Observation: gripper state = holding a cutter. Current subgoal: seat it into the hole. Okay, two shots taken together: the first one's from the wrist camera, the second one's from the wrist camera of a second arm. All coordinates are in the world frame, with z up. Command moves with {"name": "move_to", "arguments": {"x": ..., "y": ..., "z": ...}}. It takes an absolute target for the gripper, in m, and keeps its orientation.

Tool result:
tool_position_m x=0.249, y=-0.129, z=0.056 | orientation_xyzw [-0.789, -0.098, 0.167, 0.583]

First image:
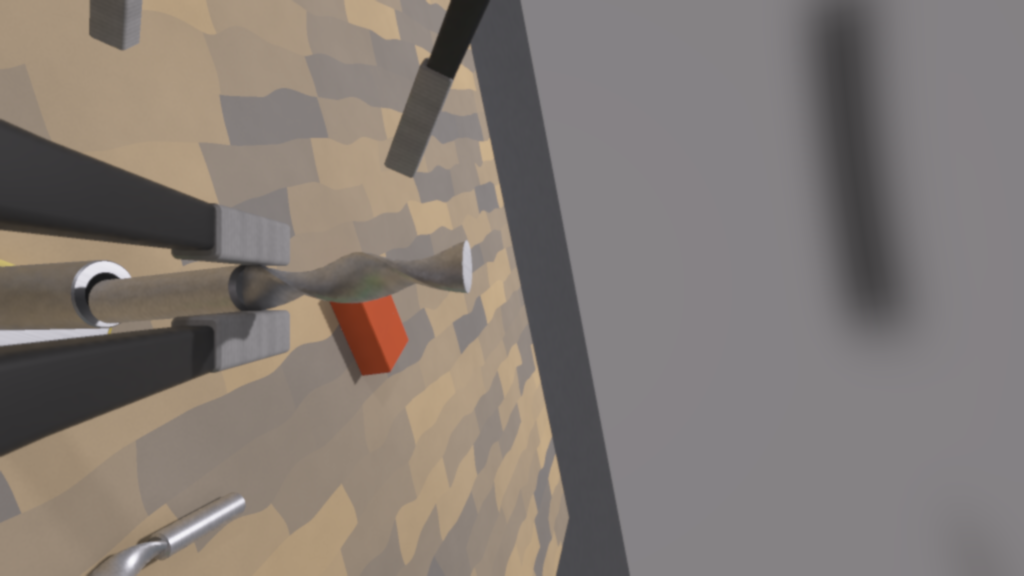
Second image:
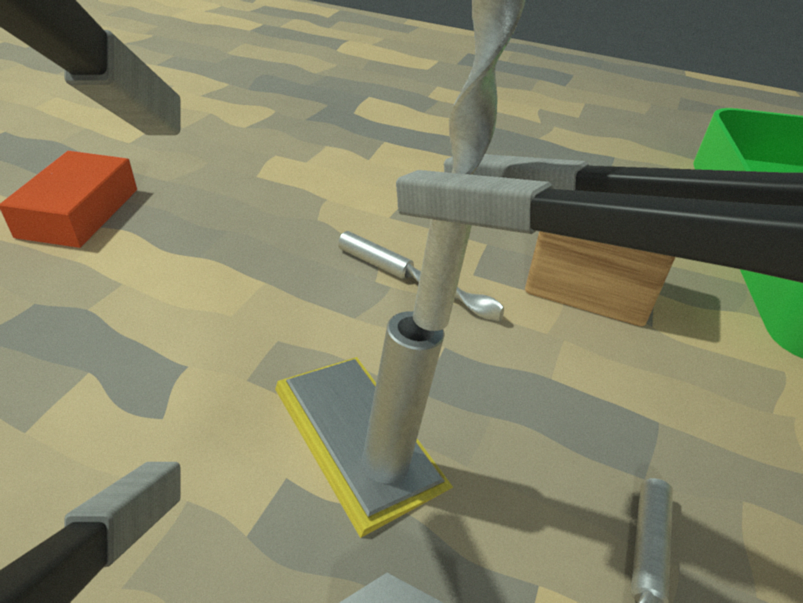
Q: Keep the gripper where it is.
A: {"name": "move_to", "arguments": {"x": 0.249, "y": -0.129, "z": 0.056}}
